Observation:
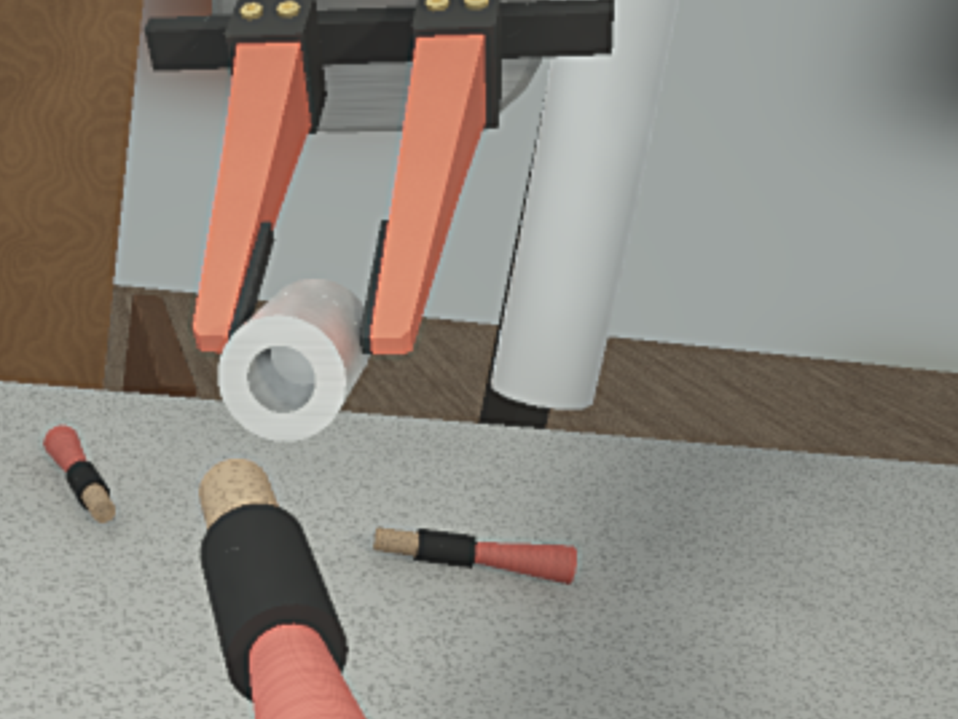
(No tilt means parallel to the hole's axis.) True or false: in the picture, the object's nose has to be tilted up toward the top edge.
False
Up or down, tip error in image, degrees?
Up 7°
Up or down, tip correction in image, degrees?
Down 7°
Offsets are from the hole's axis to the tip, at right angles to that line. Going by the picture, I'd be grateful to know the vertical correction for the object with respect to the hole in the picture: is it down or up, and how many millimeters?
Up, 7.3 mm
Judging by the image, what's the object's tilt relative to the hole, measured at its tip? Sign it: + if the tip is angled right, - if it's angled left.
-22°
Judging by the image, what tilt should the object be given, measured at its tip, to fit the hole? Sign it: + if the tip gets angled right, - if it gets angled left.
22°
